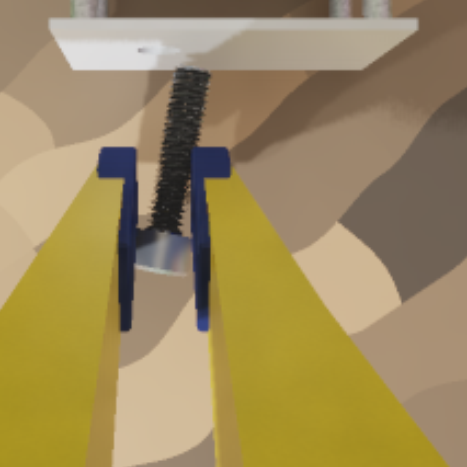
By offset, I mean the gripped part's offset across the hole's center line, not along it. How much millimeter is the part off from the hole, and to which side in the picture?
6.8 mm to the right
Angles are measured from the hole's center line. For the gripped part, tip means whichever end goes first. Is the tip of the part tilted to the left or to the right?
The tip is tilted to the right.
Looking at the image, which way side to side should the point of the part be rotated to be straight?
Left
